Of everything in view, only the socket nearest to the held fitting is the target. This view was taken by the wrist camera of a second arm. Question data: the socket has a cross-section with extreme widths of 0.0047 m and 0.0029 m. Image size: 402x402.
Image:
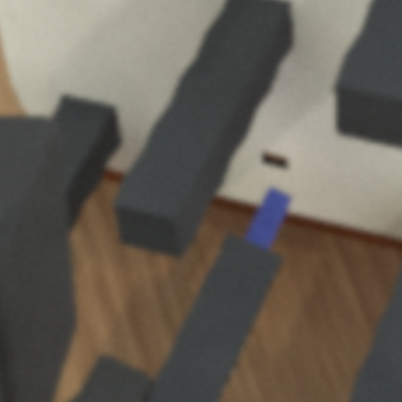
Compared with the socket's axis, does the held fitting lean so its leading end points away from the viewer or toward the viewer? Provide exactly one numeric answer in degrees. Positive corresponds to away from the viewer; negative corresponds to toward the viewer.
4.0
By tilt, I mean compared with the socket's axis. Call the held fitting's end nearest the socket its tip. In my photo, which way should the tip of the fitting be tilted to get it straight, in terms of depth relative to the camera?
Toward the camera
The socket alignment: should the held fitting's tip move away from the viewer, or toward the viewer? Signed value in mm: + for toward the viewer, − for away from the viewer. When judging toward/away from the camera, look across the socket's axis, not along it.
-1.2
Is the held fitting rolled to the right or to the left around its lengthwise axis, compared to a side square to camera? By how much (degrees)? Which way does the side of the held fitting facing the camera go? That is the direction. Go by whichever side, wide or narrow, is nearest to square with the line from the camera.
Unclear from this view: probably between 42.0° left and 10.0° right. I'd look again from closer, or from another side.
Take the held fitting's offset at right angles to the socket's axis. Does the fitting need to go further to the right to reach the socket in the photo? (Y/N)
N
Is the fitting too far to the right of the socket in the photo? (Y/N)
Y
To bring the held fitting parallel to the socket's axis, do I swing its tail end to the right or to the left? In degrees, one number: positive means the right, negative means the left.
-0.4
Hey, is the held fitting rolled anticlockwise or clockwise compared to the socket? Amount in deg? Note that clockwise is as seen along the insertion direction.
Can't tell exactly from this view: somewhere between 54.0° clockwise and 2.0° clockwise. I'd look again from closer, or from another side.
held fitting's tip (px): (279, 195)
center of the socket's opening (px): (275, 160)
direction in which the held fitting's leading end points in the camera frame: [0.28, -0.69, 0.67]
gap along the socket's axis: 7.0 mm
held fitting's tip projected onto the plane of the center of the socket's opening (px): (294, 165)
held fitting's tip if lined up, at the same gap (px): (260, 191)
